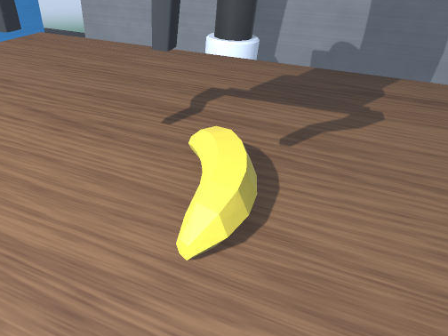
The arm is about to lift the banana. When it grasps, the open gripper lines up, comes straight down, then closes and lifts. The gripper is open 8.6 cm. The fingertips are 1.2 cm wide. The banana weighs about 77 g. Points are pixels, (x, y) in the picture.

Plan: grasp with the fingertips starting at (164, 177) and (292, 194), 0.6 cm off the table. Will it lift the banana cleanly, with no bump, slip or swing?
Yes.
